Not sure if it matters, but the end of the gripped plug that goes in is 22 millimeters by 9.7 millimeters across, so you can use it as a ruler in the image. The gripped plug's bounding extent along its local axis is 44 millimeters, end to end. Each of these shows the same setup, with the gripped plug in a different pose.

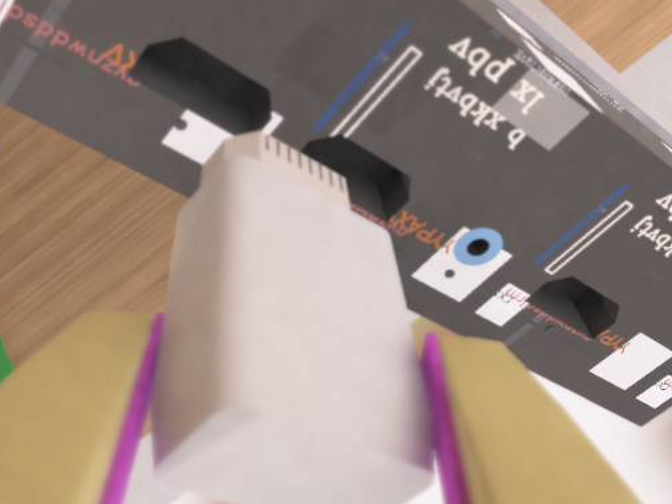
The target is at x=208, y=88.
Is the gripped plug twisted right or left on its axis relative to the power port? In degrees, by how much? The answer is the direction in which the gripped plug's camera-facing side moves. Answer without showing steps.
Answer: 0 deg

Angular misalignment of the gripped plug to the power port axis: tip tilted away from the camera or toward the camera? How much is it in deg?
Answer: 3 deg toward

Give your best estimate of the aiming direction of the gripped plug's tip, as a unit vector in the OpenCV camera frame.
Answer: [-0.09, -0.55, 0.83]

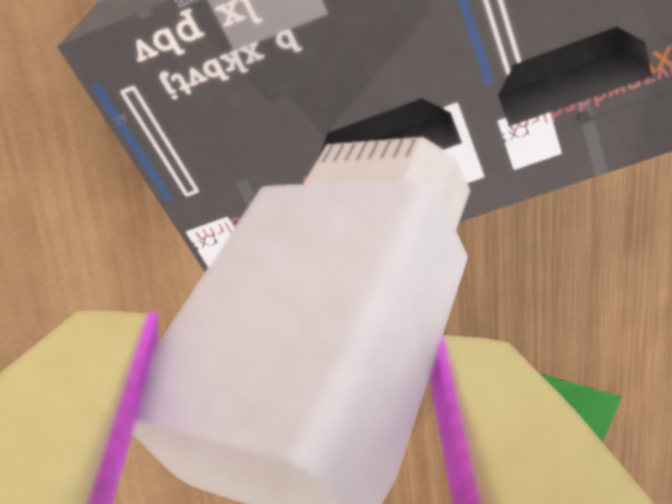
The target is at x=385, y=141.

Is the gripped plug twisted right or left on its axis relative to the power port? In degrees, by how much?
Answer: 2 deg left

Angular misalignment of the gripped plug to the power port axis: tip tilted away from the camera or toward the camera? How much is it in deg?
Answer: 9 deg toward

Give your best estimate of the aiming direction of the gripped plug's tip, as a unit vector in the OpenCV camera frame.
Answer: [0.40, -0.62, 0.68]

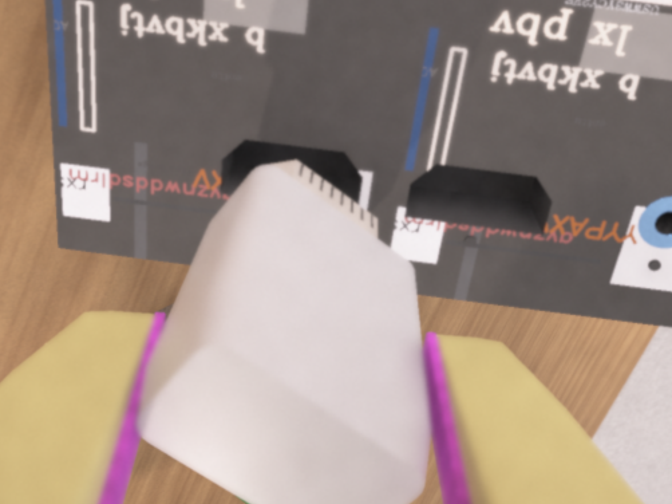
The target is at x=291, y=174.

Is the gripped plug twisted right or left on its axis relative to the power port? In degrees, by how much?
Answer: 31 deg right

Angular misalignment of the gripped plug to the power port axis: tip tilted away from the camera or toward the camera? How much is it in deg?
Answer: 1 deg away

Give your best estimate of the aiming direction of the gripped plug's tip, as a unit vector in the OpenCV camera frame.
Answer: [0.06, -0.35, 0.93]

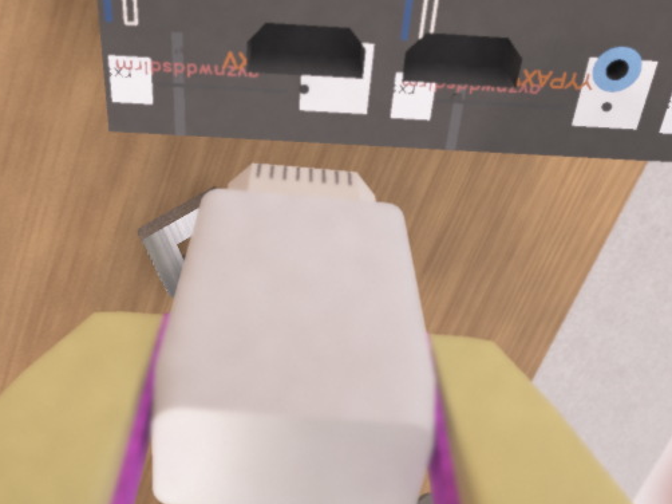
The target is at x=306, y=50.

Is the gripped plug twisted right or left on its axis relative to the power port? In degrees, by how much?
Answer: 2 deg right

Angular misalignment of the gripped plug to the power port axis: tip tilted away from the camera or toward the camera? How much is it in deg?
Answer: 0 deg

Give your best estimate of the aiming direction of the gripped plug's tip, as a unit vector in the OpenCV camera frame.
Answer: [-0.01, -0.45, 0.89]

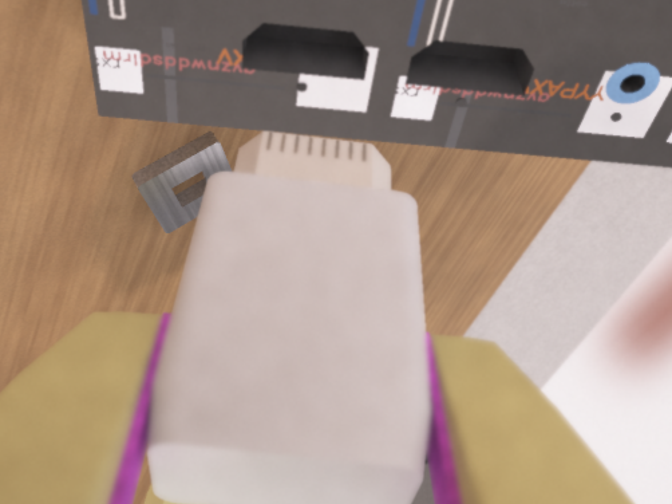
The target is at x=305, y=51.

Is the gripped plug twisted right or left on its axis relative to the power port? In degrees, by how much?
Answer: 0 deg

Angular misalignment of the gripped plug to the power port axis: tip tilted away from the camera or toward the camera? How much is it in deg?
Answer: 0 deg

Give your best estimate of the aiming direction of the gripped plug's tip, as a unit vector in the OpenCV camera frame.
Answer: [0.05, -0.63, 0.77]

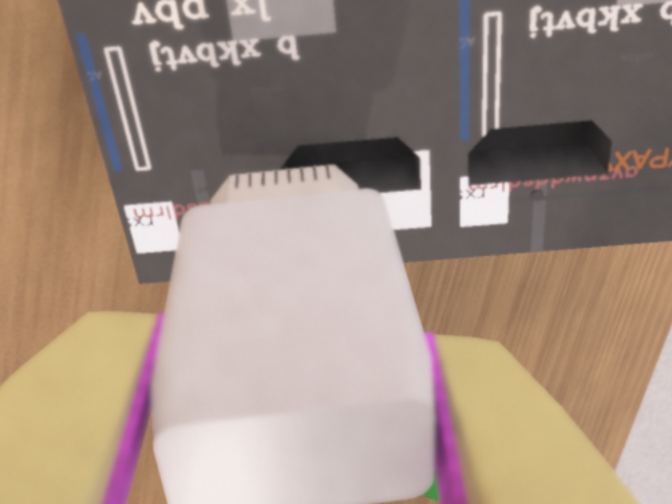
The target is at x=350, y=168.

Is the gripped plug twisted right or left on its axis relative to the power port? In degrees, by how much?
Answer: 2 deg right

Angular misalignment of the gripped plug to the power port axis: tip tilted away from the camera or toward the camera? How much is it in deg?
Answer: 1 deg away

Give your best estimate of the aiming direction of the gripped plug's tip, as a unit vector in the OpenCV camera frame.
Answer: [-0.09, -0.43, 0.90]
